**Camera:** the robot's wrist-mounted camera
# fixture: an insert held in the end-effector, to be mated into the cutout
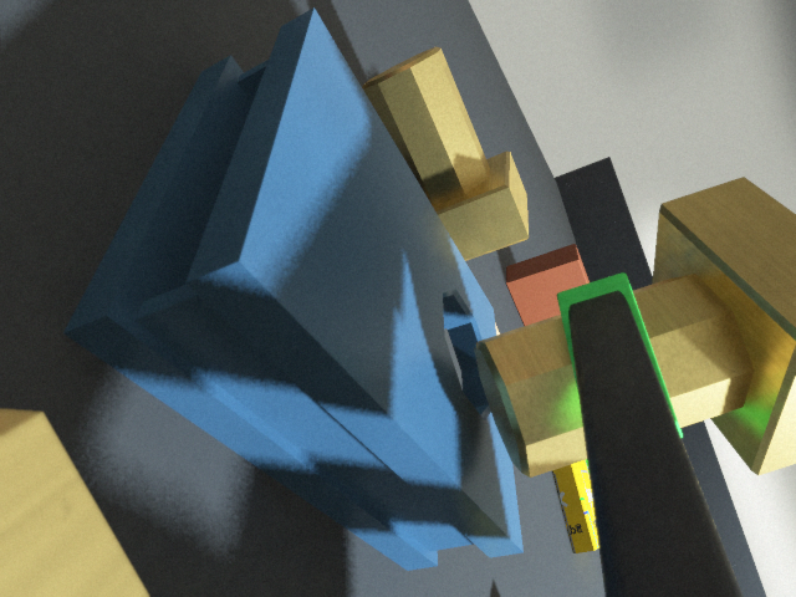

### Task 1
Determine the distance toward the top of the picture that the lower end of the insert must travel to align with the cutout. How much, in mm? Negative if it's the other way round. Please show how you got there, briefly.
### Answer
Tip at [496, 407], cutout at [469, 352]
Gap along the axis ≈ 5.6 mm
Pushed straight in, it lands at [470, 414]
Its miss has a component of 60.3 px toward the bottom of the picture
Scale that way ≈ 4.77 px/mm
Offset = 60.3 / 4.77 = 12.6 mm
Answer: +12.6
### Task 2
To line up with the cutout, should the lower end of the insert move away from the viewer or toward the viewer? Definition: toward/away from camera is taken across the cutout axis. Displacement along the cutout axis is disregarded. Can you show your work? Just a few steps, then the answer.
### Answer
Tip at [496, 407], cutout at [469, 352]
Gap along the axis ≈ 5.6 mm
Pushed straight in, it lands at [470, 414]
Its miss has a component of 16.9 px toward the viewer
Scale that way ≈ 1.31 px/mm
Offset = 16.9 / 1.31 = 12.9 mm
Answer: Away
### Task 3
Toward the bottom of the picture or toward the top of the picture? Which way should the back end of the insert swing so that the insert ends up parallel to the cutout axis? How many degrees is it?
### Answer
3° down
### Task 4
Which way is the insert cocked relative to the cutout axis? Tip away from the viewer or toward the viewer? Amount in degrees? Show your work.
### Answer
If it were straight, the insert would be seen about 76° from end-on
It's seen about 97° from end-on
Its back end leans 97 - 76 = 21° away from the viewer, so its tip points toward the viewer
Answer: 21° toward
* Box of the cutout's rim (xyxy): [444, 294, 492, 413]
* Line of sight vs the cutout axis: 75°
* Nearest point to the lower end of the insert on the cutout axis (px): [493, 345]
